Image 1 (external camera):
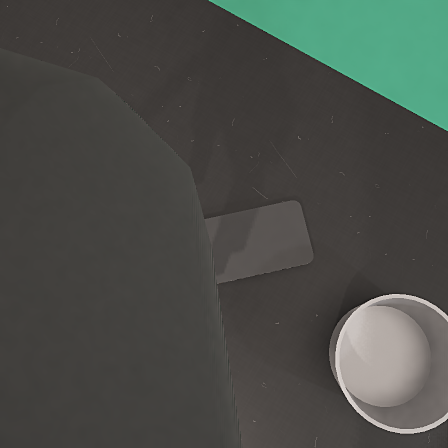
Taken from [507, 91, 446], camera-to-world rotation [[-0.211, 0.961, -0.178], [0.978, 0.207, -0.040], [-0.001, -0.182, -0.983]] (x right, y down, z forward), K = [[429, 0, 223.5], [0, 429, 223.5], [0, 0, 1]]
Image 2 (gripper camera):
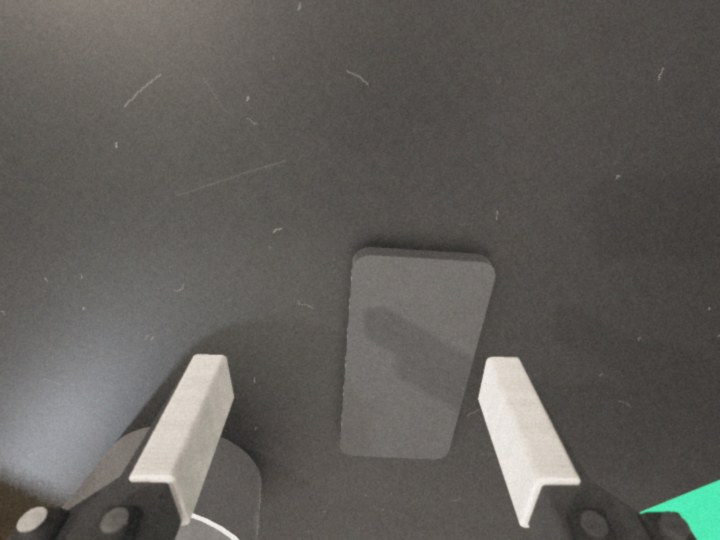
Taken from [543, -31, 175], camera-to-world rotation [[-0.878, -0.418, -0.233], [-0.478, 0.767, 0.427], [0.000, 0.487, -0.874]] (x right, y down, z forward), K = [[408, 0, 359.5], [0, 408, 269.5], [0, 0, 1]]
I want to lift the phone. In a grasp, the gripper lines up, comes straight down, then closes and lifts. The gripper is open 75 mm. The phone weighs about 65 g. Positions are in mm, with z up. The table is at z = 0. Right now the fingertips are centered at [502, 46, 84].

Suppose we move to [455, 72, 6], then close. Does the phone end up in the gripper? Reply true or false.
true

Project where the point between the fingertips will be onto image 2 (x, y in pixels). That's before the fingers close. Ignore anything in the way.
[412, 333]

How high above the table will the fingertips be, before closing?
6 mm

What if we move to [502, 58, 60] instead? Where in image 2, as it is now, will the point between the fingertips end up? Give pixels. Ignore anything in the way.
[342, 350]

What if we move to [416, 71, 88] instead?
[532, 513]
